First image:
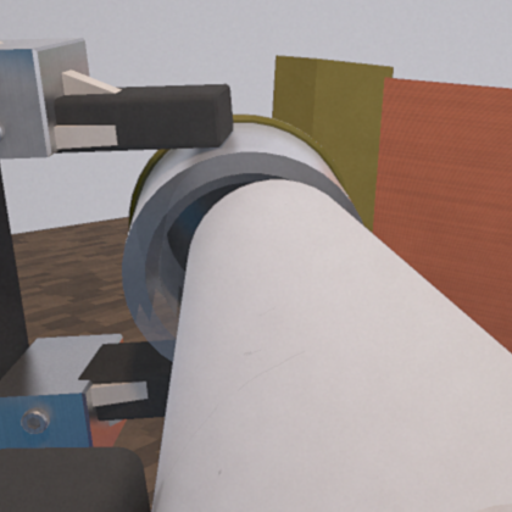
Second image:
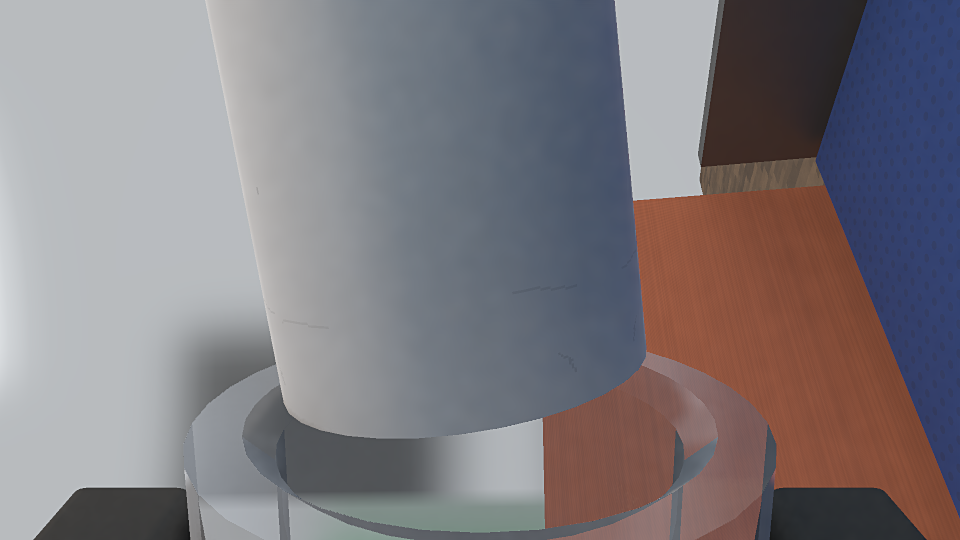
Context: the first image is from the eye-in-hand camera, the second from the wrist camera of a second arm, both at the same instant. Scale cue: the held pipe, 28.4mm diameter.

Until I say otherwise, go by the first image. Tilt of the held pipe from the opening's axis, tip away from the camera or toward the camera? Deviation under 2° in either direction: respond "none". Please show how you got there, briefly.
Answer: If it were straight, the held pipe would be seen about 20° from end-on
It's seen about 13° from end-on
Its back end leans 20 - 13 = 7° toward the camera, so its tip points away from the camera
Answer: away
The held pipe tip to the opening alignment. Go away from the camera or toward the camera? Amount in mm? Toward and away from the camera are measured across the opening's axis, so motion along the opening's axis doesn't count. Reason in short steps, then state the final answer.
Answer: The first image: tip at [277, 265], opening at [251, 270]
The second image: tip at [465, 359], opening at [480, 403]
Let g be the gap along the axis, d the offset away from the first image's camera, and s the offset to the right in the first image
s ≈ 4.3 mm
In the first image it looks -0.1 mm out along the axis: 0.34 g + 0.94 d - 0.04 s = -0.1
In the second image it looks 3.5 mm out along the axis: 0.93 g + 0.04 d + 0.37 s = 3.5
Solving: g = 2.1 mm, d = -0.7 mm
Answer: away, 0.7 mm
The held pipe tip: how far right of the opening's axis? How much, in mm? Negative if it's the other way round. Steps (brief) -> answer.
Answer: Tip at [277, 265], opening at [251, 270]
Gap along the axis ≈ 2.0 mm
Pushed straight in, it lands at [276, 261]
Its miss has a component of 26.5 px right
Scale that way ≈ 6.12 px/mm
Offset = 26.5 / 6.12 = 4.3 mm
Answer: 4.3
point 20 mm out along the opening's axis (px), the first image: [258, 317]
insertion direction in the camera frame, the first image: [-0.26, -0.24, 0.94]
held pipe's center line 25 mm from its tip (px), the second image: [419, 37]
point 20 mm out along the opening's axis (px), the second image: [480, 129]
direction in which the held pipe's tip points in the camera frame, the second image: [0.13, 0.98, 0.17]
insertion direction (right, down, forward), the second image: [0.00, 0.98, 0.18]
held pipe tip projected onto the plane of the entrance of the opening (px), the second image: [465, 383]
